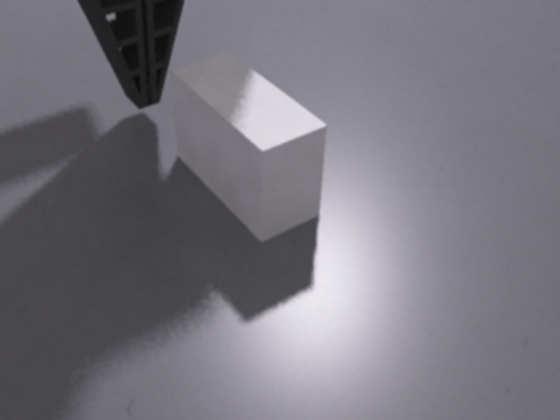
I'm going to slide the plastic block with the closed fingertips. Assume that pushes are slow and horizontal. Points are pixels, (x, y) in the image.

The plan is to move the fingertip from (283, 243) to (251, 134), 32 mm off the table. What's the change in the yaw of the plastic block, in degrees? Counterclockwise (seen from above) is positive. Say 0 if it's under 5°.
0
